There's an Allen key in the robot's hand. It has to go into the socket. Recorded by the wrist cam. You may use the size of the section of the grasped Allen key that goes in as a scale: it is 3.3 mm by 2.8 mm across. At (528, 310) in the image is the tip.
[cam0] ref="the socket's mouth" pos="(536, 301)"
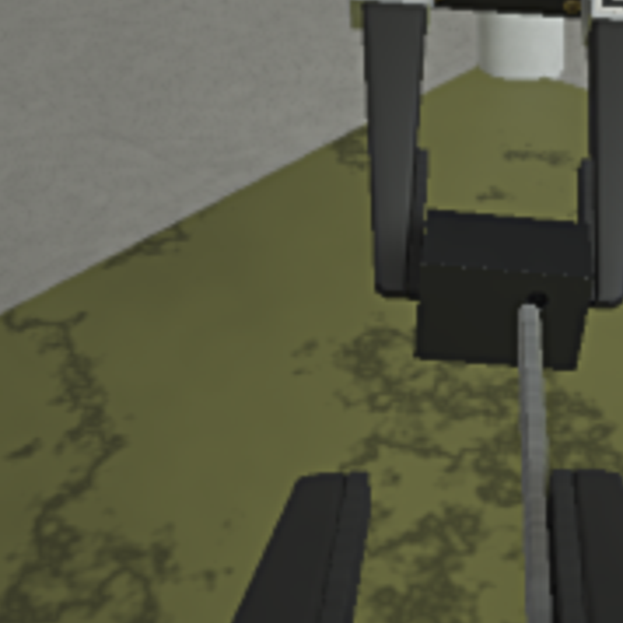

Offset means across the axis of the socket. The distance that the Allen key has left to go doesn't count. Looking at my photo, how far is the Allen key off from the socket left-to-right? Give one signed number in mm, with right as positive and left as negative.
-1 mm

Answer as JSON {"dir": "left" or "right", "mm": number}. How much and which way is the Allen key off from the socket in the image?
{"dir": "left", "mm": 1}

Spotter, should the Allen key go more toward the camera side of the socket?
No

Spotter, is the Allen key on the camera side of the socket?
Yes

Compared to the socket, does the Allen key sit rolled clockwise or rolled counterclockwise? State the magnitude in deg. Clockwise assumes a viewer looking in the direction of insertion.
Unclear from this view: somewhere between 19° clockwise and 37° counterclockwise. I'd look again from closer, or from another side.
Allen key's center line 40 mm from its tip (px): (538, 535)
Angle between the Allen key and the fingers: 5°
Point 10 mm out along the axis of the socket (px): (538, 341)
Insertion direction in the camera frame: [-0.01, -0.54, 0.84]
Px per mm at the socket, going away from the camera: 4.5
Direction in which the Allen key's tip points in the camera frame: [-0.02, -0.49, 0.87]

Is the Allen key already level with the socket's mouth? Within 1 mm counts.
No
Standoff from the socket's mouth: 21 mm
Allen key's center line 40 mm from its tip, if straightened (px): (532, 548)
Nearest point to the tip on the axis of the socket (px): (539, 390)
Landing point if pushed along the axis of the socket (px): (526, 225)
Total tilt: 3°
